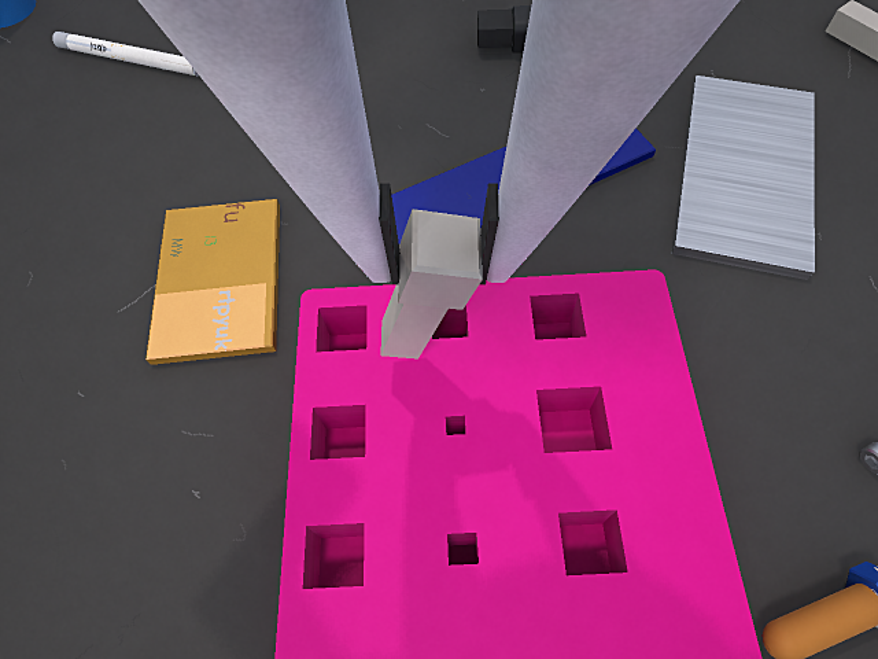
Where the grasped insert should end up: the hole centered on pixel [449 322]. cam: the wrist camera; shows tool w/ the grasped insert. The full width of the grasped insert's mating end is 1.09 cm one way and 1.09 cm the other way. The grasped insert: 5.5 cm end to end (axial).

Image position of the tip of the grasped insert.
[399, 339]
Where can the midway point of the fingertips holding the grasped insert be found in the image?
[438, 270]
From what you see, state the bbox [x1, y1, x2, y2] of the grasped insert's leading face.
[380, 321, 418, 358]
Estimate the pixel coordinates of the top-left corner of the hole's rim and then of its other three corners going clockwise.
[431, 307], [466, 305], [468, 337], [432, 339]
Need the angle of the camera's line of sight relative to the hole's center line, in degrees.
29
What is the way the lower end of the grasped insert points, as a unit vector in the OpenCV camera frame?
[-0.24, 0.39, 0.89]
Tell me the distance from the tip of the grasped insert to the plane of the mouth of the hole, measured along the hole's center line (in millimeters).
14
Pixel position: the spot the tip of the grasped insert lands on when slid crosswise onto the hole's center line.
[448, 299]
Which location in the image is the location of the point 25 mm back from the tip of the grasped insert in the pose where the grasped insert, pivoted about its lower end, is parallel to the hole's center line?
[390, 295]
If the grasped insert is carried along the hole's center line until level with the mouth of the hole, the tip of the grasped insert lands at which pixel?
[404, 360]
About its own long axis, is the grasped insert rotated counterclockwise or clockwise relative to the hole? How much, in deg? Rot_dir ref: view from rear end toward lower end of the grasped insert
2° clockwise
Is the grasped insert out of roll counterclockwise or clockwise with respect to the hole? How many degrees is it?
2° clockwise
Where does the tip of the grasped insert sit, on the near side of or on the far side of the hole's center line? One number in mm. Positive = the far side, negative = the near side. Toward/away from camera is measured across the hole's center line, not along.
-12
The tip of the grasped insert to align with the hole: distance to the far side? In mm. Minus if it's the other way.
+12
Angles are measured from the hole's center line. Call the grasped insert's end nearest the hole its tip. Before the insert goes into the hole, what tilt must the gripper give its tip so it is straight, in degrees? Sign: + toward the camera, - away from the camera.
+6°
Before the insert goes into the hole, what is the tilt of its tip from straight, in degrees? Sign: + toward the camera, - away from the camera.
-6°
